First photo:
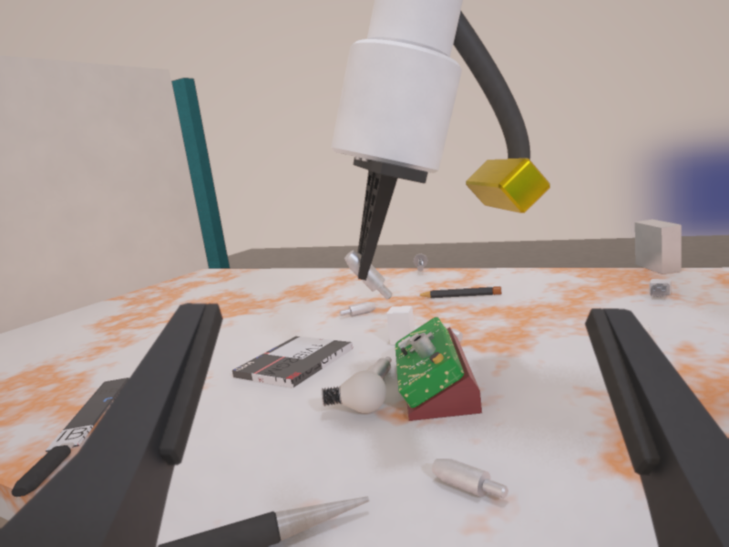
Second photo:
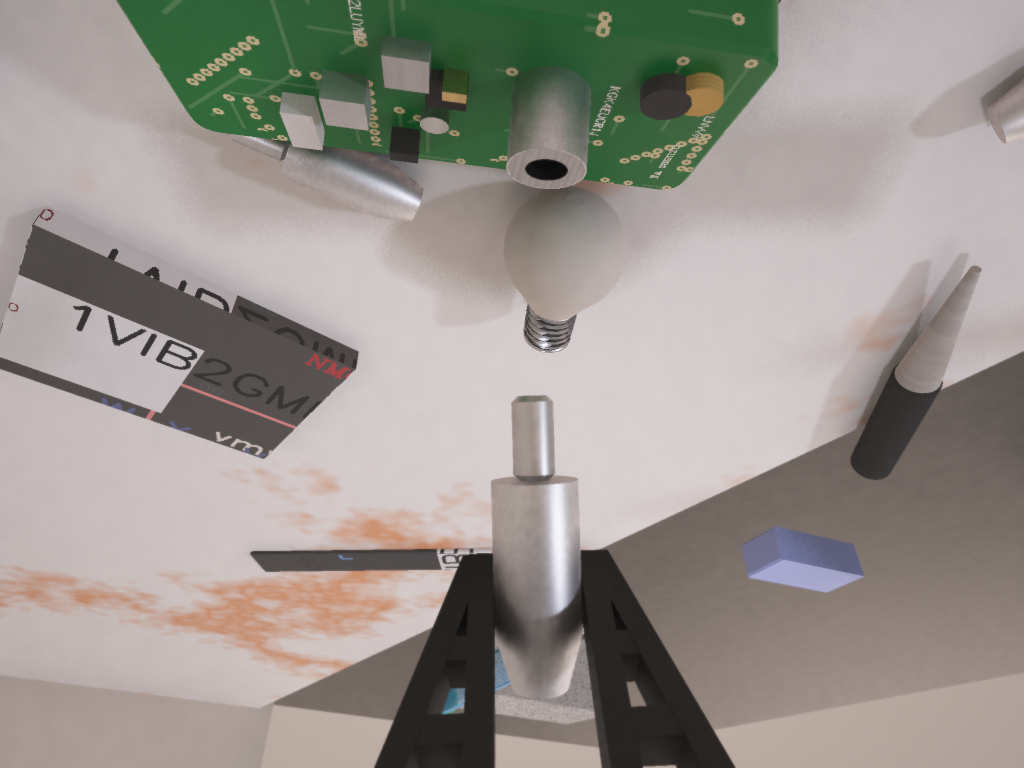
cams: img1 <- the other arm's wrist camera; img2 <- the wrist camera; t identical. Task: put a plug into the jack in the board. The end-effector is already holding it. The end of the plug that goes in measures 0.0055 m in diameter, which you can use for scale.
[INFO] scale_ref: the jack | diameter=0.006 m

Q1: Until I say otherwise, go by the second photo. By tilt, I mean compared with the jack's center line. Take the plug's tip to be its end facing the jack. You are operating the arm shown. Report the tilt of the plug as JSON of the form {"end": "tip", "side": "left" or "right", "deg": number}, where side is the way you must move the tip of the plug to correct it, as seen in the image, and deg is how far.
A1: {"end": "tip", "side": "right", "deg": 5}
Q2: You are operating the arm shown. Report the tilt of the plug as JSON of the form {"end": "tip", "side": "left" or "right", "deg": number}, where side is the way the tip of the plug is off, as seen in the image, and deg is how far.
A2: {"end": "tip", "side": "left", "deg": 5}
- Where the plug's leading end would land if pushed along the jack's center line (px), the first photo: (418,337)
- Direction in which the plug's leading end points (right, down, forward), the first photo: [0.67, 0.69, 0.26]
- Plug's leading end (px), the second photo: (532,395)
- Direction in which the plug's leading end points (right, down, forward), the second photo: [-0.03, -1.00, 0.02]
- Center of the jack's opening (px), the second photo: (546,169)
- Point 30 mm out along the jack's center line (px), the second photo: (533,379)
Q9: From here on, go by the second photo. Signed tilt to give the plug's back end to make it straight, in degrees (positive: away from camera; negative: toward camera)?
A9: -8°
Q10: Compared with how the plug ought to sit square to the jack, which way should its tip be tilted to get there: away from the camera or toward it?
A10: Away from the camera
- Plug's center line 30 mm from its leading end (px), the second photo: (538,626)
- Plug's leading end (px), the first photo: (390,297)
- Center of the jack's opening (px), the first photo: (417,338)
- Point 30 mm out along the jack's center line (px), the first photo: (390,300)
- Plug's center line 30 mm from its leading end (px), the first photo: (357,263)
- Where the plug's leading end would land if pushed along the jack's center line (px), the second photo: (546,166)
